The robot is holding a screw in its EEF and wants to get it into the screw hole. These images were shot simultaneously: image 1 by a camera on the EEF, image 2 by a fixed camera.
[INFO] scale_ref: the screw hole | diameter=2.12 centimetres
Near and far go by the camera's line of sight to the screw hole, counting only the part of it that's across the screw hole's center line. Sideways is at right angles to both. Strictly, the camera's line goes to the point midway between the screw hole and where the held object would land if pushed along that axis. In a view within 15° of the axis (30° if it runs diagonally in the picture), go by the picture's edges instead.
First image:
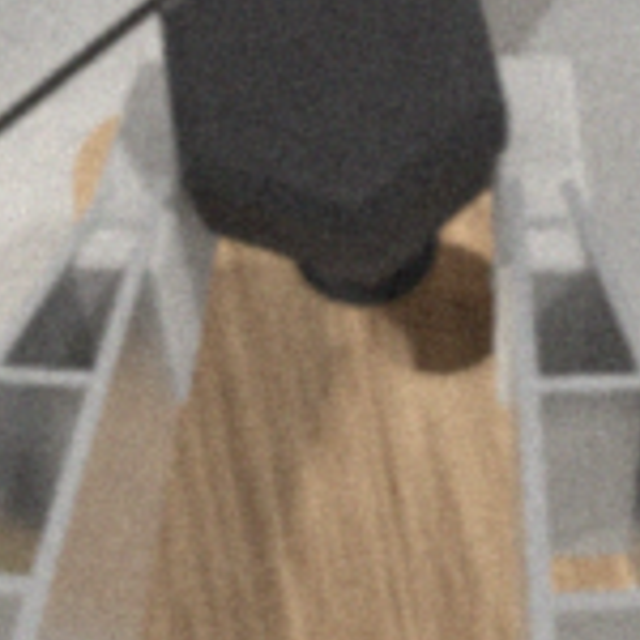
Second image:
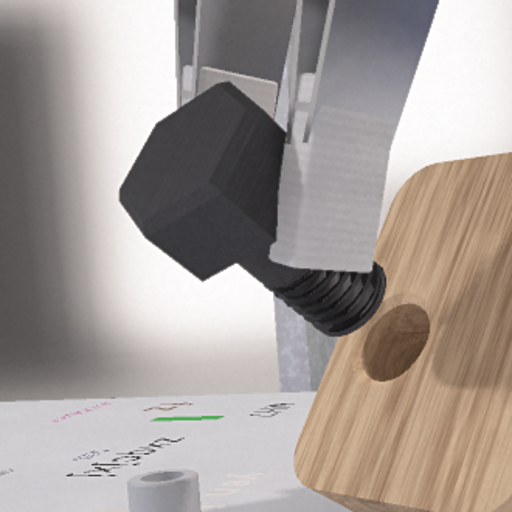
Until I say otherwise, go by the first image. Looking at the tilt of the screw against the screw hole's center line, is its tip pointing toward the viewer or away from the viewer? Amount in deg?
away, 3°
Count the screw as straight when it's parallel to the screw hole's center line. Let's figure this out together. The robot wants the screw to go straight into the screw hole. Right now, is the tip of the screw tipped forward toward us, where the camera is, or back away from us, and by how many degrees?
Back away from us, 3 degrees.
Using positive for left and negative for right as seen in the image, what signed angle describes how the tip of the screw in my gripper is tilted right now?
-3°
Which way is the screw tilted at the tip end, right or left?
Right
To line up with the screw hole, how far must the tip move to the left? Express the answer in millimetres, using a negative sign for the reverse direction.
-10.3
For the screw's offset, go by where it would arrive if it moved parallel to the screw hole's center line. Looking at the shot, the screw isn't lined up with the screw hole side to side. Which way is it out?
Left
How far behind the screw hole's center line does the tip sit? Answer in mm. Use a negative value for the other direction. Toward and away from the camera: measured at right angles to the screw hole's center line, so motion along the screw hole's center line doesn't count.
0.1
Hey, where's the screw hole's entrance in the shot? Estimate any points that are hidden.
(440, 301)
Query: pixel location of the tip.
(366, 238)
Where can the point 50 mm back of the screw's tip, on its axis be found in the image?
(329, 68)
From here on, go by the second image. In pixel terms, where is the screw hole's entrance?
(389, 338)
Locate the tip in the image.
(351, 300)
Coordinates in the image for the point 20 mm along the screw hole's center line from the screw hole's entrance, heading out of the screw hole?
(334, 298)
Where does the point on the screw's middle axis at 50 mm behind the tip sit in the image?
(192, 160)
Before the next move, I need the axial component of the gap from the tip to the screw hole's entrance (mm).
23.3 mm
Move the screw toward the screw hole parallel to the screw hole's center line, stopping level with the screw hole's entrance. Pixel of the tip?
(416, 348)
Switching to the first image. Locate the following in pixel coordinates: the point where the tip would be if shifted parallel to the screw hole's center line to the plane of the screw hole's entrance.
(368, 298)
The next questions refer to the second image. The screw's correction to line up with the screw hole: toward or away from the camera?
Away
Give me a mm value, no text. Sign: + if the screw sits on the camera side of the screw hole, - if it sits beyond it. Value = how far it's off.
10.2
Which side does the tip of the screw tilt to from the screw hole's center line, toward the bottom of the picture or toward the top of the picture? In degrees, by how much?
down, 4°
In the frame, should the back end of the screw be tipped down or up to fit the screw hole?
down
